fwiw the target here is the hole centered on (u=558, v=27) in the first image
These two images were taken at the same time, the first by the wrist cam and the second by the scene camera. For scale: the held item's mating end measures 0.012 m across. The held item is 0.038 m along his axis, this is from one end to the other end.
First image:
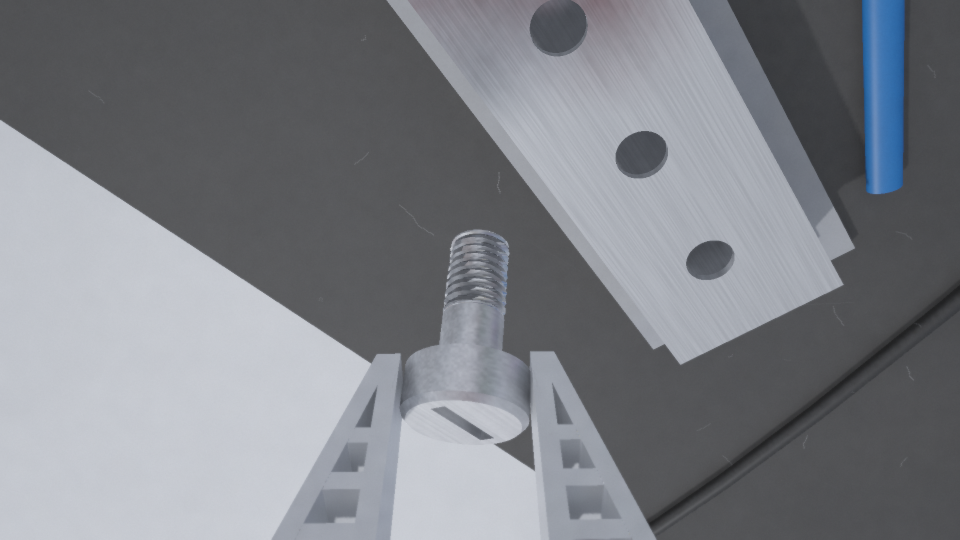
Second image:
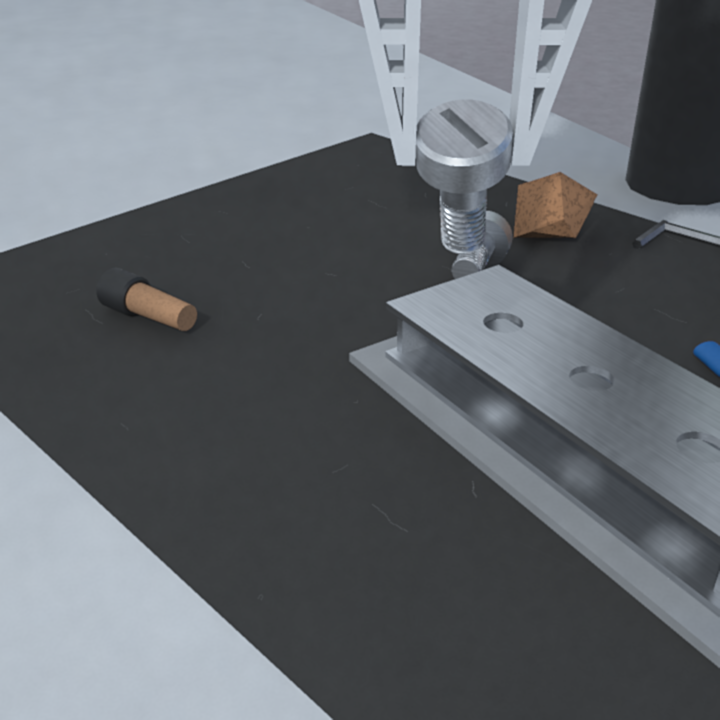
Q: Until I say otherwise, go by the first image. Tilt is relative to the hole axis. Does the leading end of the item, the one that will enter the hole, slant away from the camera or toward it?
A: toward
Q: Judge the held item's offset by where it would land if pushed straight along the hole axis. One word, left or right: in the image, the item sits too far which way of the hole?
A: left
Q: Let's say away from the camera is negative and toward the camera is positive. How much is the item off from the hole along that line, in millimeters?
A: -27.2 mm
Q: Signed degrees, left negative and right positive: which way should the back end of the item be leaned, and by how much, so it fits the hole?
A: +8°
